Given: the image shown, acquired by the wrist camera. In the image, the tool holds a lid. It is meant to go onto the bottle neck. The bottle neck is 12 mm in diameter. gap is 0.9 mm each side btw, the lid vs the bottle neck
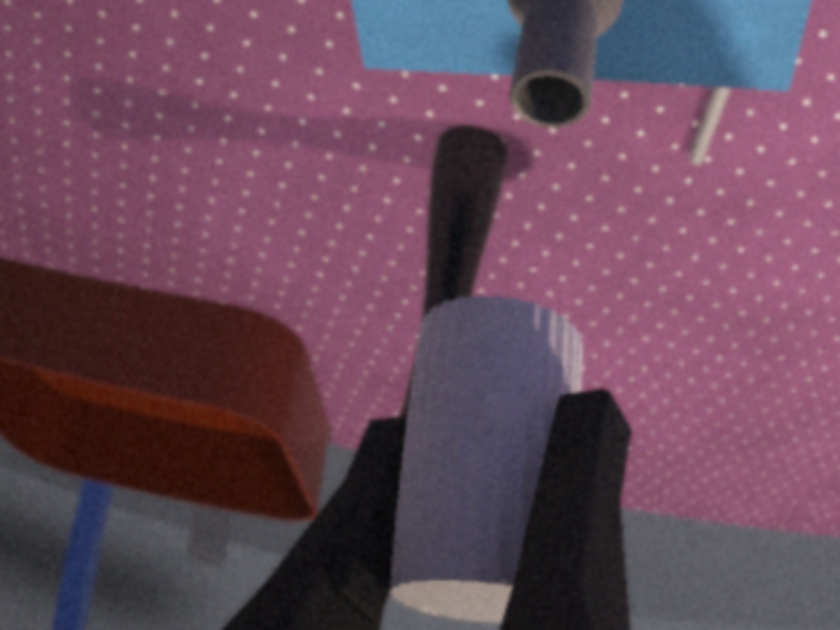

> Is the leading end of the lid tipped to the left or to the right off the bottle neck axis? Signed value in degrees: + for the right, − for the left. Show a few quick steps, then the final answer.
Leading end at (501, 339)
30 mm back along its center line: (484, 600)
If it were straight, that would be at (484, 600)
The difference has a component of 0.0 px to the left
At about 10.19 px/mm, that's 0.0 / 10.19 = 0.0 mm
Its tail end leans asin(0.0 / 30) = 0° that way
So: 0

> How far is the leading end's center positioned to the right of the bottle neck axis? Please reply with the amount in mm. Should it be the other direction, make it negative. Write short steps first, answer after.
Leading end at (501, 339), bottle neck at (550, 100)
Gap along the axis ≈ 41.1 mm
Pushed straight on, it lands at (532, 84)
Its miss has a component of 19.8 px to the left
Scale that way ≈ 6.92 px/mm
Offset = 19.8 / 6.92 = 2.9 mm
So: -2.9

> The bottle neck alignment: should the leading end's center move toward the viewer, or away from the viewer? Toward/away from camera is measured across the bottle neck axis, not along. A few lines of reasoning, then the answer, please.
Leading end at (501, 339), bottle neck at (550, 100)
Gap along the axis ≈ 41.1 mm
Pushed straight on, it lands at (532, 84)
Its miss has a component of 13.6 px toward the viewer
Scale that way ≈ 4.96 px/mm
Offset = 13.6 / 4.96 = 2.7 mm
So: Away

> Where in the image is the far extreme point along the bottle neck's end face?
(546, 128)
